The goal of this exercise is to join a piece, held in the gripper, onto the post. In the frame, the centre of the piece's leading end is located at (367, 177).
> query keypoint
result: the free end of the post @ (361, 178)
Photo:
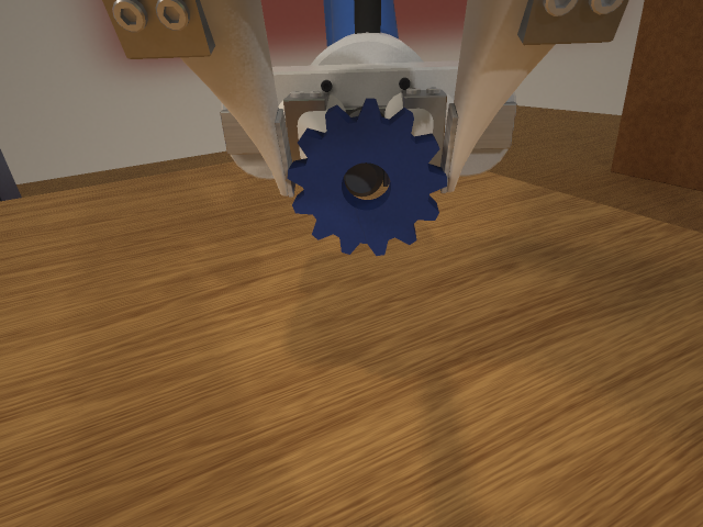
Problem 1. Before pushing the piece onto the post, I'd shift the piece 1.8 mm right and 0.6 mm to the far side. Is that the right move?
Not yet. That move goes the wrong way. Move the piece 1.8 mm left and 0.6 mm to the far side. Then push it straight on.

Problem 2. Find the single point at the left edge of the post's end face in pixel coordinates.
(345, 176)

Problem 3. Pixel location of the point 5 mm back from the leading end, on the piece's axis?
(366, 183)

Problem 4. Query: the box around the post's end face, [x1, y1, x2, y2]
[345, 162, 376, 193]

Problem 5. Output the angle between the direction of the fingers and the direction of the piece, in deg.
71.0°

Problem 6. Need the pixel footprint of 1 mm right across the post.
3.3

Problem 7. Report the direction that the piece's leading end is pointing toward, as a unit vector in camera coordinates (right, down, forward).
[0.07, -0.50, 0.86]

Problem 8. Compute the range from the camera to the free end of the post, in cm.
13.2 cm

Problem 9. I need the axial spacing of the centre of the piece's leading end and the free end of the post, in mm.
1.2 mm

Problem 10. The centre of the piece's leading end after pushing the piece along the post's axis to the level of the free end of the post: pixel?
(367, 176)

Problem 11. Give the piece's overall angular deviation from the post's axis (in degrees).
1.1°
